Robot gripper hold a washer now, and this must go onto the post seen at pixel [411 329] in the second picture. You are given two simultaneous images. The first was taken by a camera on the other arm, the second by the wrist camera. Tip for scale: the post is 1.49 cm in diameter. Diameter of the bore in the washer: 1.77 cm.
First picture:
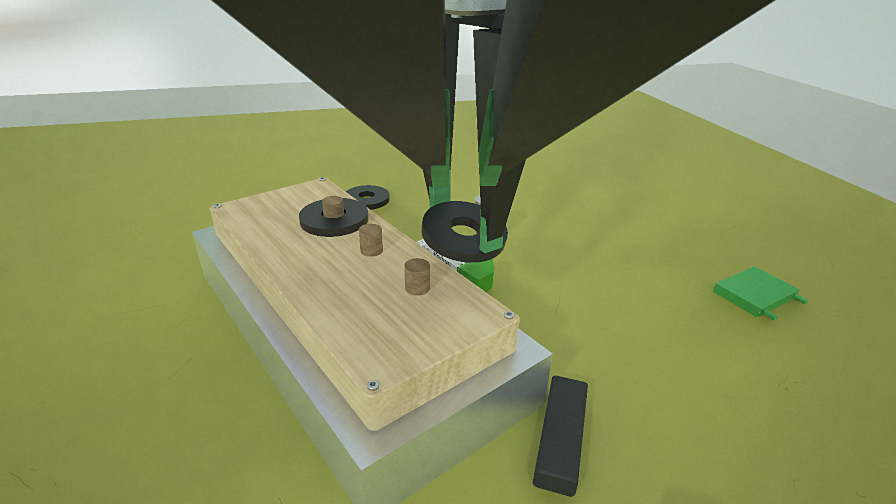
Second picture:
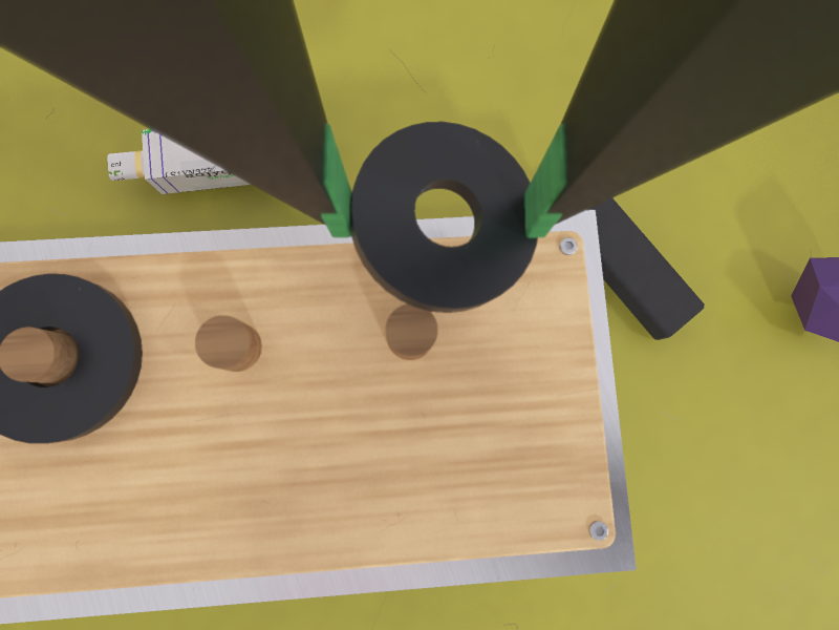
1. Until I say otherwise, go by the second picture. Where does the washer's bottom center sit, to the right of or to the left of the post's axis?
Right
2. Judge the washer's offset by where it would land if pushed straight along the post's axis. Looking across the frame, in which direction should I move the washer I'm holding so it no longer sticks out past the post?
To the left.
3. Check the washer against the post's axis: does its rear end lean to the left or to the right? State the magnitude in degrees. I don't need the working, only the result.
Right, 11°
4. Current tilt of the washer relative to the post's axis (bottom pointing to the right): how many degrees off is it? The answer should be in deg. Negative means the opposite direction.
-11
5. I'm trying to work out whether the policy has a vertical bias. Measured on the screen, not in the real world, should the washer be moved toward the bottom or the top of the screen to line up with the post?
Bottom
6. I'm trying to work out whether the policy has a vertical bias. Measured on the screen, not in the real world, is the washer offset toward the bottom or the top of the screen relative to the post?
Top
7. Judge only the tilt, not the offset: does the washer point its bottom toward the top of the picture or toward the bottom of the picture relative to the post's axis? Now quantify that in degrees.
Down, 1°
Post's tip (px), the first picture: (417, 265)
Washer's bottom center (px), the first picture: (463, 234)
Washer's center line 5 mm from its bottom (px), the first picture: (465, 227)
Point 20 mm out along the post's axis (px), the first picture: (416, 234)
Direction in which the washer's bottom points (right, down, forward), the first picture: [-0.15, 0.76, 0.64]
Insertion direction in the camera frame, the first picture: [-0.02, 0.85, 0.52]
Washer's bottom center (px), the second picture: (442, 220)
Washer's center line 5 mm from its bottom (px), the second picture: (447, 214)
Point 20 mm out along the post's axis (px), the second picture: (414, 319)
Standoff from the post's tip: 15.7 mm
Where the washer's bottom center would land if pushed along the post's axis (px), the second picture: (438, 237)
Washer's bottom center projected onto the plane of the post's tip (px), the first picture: (462, 257)
